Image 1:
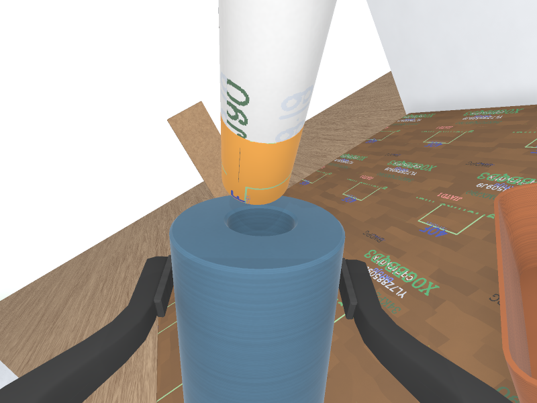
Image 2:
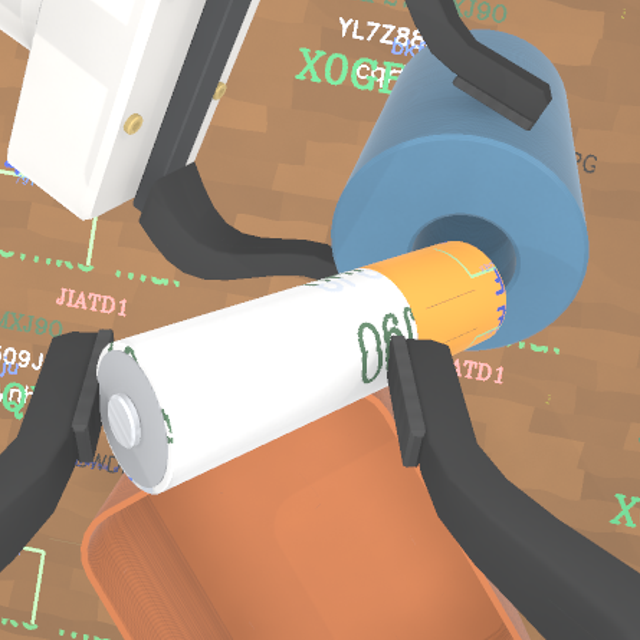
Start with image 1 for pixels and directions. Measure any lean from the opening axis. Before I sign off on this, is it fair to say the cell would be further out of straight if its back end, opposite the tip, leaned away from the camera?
No
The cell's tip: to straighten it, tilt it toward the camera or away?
Toward, by 35°.
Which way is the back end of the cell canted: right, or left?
It's canted right.
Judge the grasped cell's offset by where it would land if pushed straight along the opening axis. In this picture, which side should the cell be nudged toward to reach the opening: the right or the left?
It should be nudged toward the right.
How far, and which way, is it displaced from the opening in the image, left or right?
2 mm left
